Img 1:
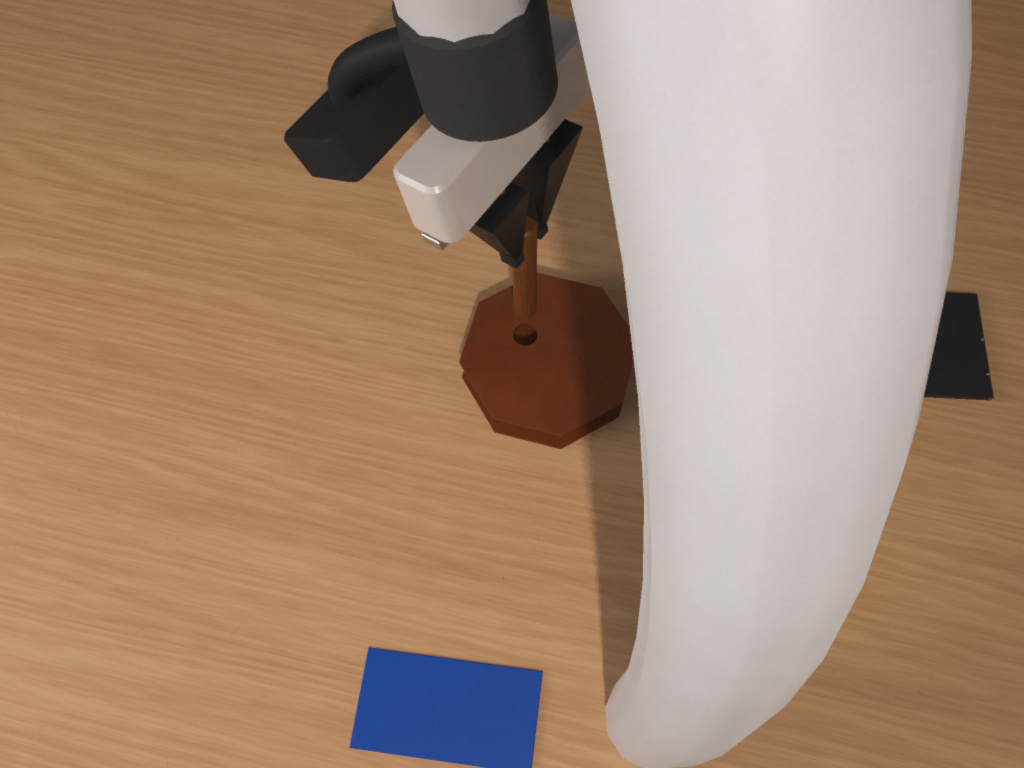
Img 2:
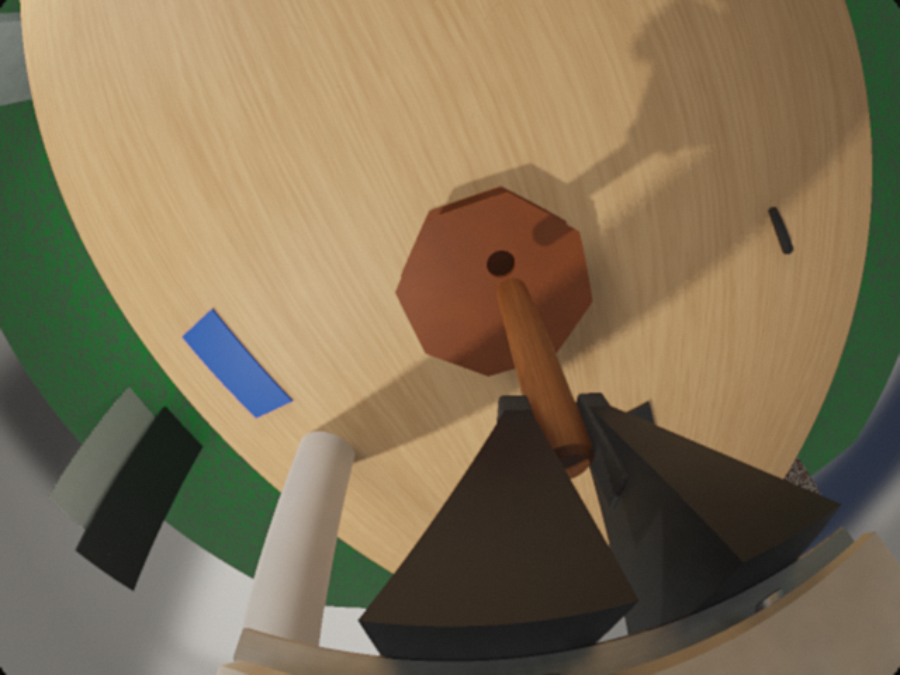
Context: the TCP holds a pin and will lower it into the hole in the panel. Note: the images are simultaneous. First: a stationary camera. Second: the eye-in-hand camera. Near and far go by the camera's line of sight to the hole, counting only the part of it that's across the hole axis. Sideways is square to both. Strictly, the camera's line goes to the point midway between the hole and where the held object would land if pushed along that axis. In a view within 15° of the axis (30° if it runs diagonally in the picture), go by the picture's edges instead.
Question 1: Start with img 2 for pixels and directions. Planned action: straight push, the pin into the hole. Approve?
Yes. It's lined up and straight, so slide it straight in.
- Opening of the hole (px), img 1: (525, 334)
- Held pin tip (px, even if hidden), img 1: (525, 310)
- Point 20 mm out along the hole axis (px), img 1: (525, 319)
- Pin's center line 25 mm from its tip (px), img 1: (524, 289)
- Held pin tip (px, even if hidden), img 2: (511, 290)
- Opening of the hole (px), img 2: (501, 264)
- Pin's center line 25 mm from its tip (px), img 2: (521, 319)
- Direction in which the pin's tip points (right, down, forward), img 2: [0.00, -0.54, 0.84]
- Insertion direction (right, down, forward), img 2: [0.00, -0.54, 0.84]
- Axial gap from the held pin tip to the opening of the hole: 32 mm
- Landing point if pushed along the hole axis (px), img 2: (501, 264)
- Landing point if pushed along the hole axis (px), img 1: (525, 334)
